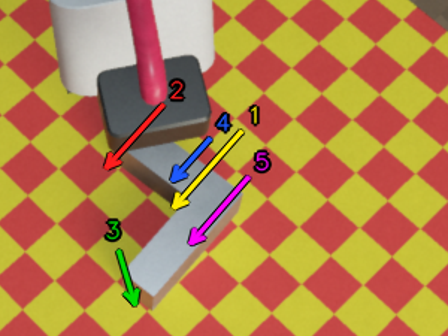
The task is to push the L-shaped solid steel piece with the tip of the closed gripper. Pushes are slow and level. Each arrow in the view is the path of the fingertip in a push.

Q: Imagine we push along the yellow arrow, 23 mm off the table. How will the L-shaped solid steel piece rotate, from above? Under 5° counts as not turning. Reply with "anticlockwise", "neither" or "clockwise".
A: neither
